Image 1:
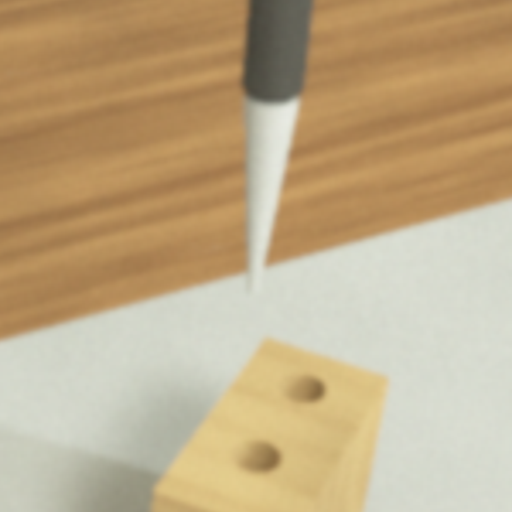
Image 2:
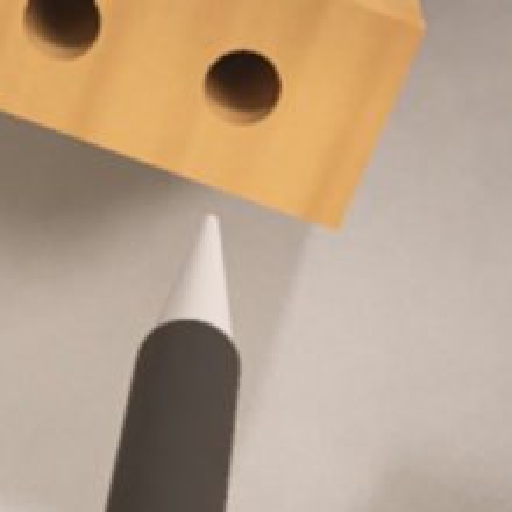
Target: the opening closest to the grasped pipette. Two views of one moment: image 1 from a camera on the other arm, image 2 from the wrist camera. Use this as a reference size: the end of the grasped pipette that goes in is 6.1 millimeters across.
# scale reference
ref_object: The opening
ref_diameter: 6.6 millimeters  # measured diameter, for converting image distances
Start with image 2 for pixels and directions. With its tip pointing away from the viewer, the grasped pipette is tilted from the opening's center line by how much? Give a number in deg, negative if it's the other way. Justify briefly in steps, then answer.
Tip at [210, 222]
30 mm back along its center line: [184, 391]
If it were straight, that would be at [206, 387]
The difference has a component of 3.9 px away from the viewer
At about 14.17 px/mm, that's 3.9 / 14.17 = 0.3 mm
Its rear end leans asin(0.3 / 30) = 1° that way, so its tip points toward the viewer
Final answer: -1
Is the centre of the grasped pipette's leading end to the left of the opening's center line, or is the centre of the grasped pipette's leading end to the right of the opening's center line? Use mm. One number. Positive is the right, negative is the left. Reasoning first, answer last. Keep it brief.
Tip at [210, 222], opening at [242, 88]
Gap along the axis ≈ 24.2 mm
Pushed straight in, it lands at [212, 122]
Its miss has a component of 30.1 px to the left
Scale that way ≈ 11.77 px/mm
Offset = 30.1 / 11.77 = 2.6 mm
Final answer: -2.6
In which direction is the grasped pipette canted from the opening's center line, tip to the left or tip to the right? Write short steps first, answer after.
Tip at [210, 222]
30 mm back along its center line: [184, 391]
If it were straight, that would be at [206, 387]
The difference has a component of 22.7 px to the left
At about 15.51 px/mm, that's 22.7 / 15.51 = 1.5 mm
Its rear end leans asin(1.5 / 30) = 3° that way, so its tip points to the right
Final answer: Right
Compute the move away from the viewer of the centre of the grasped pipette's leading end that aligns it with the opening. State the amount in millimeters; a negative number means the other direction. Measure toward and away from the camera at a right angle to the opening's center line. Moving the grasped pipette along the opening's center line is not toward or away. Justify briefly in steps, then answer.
Image 2: tip at [210, 222], opening at [242, 88]
Image 1: tip at [252, 290], opening at [256, 456]
Let g be the gap along the axis, d the offset away from image 2's camera, and s the offset to the right in image 2
s ≈ -2.6 mm
In image 2 it looks 9.9 mm out along the axis: 0.29 g + 0.96 d + 0.02 s = 9.9
In image 1 it looks 19.9 mm out along the axis: 0.76 g - 0.03 d - 0.65 s = 19.9
Solving: g = 24.1 mm, d = 3.1 mm
Final answer: -3.1
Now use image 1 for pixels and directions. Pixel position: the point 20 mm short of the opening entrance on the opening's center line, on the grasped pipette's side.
[272, 333]
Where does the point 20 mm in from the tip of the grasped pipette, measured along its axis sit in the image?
[267, 138]
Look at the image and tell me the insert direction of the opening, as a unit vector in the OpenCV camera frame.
[-0.07, 0.71, 0.70]
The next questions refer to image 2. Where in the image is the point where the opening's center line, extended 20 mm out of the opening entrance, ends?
[243, 166]
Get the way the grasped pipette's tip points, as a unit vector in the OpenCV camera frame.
[0.10, -0.52, 0.85]
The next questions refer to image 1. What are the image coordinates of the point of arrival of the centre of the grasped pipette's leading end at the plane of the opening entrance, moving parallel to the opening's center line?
[235, 441]
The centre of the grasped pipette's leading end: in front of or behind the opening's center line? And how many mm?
2.4 mm behind
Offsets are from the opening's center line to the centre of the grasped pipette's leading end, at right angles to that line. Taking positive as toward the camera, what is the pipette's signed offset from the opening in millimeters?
-2.4 mm
